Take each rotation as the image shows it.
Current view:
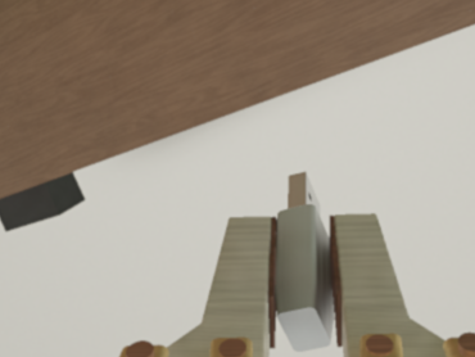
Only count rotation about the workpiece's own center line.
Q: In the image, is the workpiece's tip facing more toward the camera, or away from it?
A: away
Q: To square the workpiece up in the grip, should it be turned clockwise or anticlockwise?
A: clockwise
